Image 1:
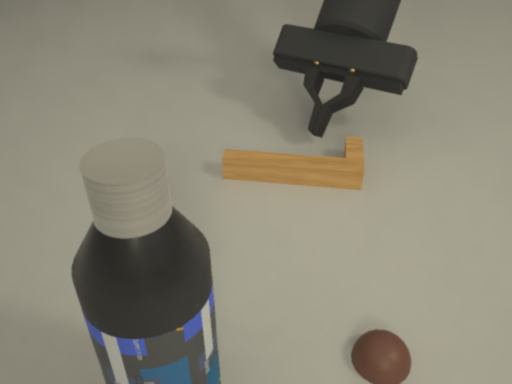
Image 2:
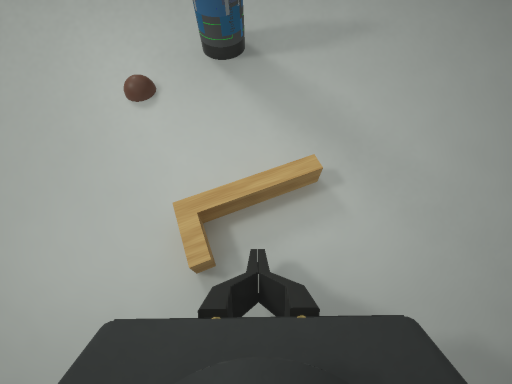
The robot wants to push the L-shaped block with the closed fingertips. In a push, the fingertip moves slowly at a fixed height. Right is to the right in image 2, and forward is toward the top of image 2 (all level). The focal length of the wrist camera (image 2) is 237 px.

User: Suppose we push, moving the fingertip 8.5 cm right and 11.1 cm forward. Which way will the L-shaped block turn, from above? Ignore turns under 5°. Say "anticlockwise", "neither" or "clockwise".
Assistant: neither

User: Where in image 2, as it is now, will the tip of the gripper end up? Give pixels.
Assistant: (354, 133)

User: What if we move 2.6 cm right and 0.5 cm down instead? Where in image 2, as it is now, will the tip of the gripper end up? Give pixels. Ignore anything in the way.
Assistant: (296, 264)

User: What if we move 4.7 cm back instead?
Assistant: (258, 348)
